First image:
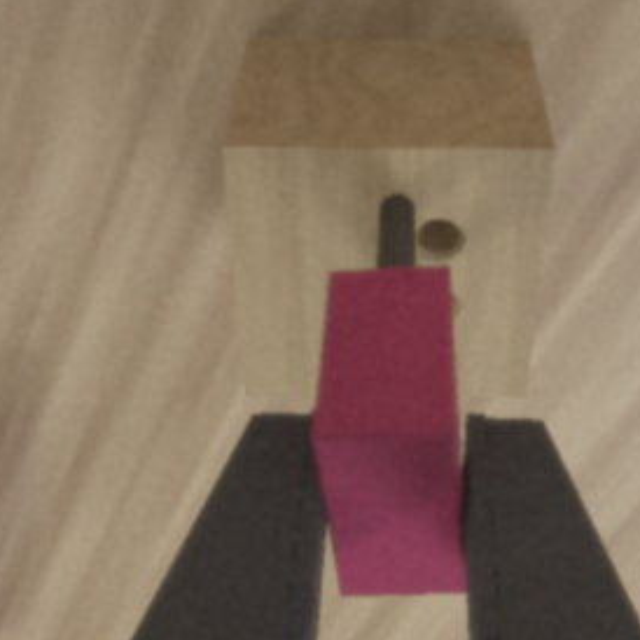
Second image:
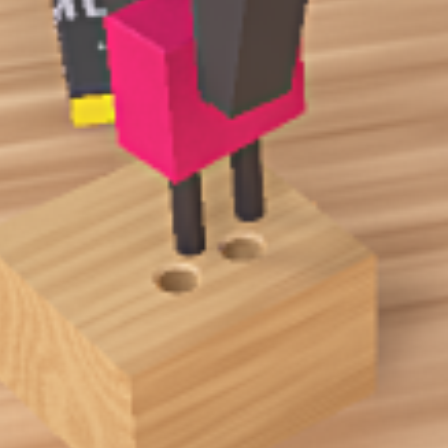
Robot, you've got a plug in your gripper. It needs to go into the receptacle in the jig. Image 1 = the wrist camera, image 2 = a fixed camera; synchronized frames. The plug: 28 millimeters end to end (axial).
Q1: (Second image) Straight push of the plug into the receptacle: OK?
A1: No. Twist the plug 5 deg clockwise, as seen from its back end. Shift the plug 1 mm to the left and 5 mm nearer to the camera. Then slide it straight in.
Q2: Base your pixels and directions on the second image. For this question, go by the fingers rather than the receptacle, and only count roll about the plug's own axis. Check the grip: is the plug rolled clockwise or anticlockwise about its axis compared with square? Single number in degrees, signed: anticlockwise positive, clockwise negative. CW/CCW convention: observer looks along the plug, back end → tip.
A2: 5
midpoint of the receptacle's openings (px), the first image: (437, 273)
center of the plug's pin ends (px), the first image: (400, 243)
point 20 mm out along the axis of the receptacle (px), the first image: (448, 452)
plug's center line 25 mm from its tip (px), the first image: (395, 478)
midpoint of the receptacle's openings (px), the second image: (210, 261)
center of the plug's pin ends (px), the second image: (220, 230)
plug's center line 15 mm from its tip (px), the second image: (211, 111)
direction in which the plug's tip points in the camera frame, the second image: [-0.02, 0.79, 0.62]
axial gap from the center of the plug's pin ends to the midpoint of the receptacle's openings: 0 mm
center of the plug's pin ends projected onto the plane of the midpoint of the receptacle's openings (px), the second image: (220, 231)
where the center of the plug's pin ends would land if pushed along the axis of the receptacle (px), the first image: (400, 242)
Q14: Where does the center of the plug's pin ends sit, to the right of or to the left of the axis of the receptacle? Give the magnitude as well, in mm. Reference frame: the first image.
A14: left, 3 mm
